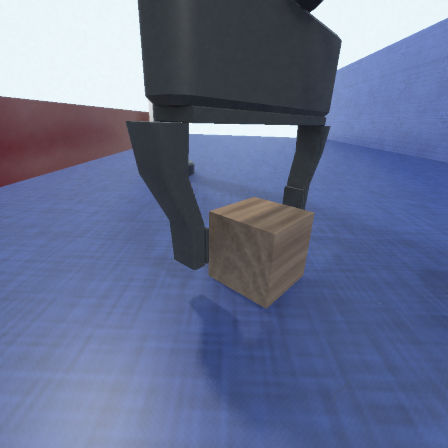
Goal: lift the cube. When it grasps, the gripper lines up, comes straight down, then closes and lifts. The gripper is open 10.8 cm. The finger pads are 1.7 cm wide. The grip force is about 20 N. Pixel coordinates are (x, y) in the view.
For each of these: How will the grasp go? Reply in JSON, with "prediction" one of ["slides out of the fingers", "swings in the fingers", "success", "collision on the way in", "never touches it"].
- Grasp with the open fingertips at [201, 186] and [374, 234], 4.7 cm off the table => {"prediction": "never touches it"}
